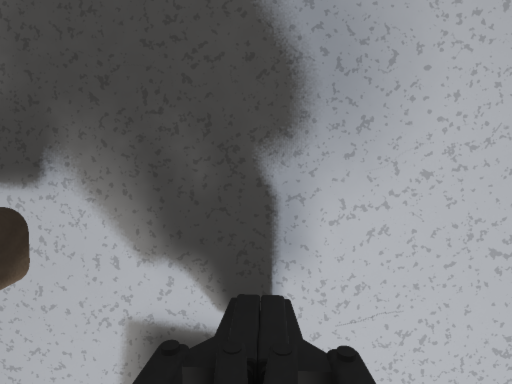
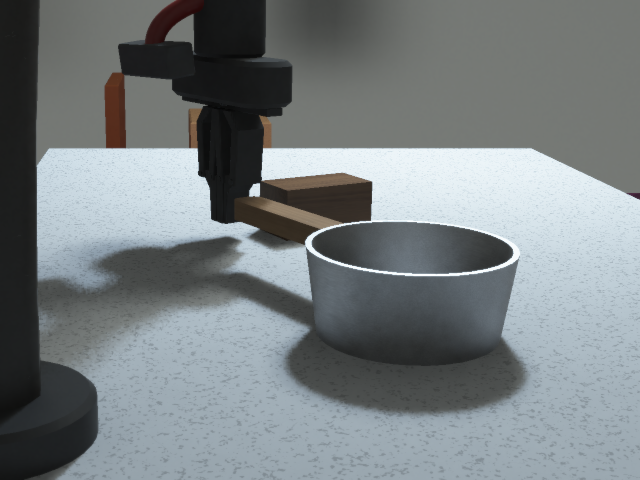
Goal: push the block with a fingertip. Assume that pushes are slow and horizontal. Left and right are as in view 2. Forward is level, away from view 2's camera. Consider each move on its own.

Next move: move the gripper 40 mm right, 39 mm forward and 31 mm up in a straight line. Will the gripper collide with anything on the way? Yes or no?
Yes

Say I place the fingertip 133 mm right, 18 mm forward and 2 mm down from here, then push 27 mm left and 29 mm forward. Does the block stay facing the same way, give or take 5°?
No.

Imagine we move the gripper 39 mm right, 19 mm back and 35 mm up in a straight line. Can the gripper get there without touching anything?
Yes
